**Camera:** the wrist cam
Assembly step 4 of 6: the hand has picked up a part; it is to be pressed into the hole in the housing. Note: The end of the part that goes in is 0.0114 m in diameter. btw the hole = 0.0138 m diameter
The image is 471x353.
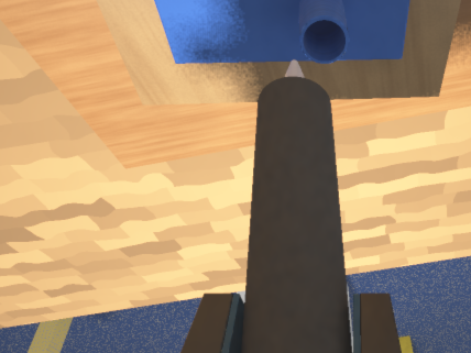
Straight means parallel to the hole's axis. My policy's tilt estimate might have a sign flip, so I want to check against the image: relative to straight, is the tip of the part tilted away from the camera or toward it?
The tip is tilted toward the camera.

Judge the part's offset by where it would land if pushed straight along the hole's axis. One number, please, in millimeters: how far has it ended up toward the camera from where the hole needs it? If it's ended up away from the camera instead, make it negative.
-0.9 mm

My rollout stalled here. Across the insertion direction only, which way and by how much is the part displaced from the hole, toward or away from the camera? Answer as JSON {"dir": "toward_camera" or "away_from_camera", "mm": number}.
{"dir": "away_from_camera", "mm": 0.9}

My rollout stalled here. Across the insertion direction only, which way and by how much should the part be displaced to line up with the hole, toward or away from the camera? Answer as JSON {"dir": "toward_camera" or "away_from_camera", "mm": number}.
{"dir": "toward_camera", "mm": 0.9}

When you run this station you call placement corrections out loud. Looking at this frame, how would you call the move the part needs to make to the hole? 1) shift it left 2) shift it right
2

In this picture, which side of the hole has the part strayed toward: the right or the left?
It has strayed toward the left.
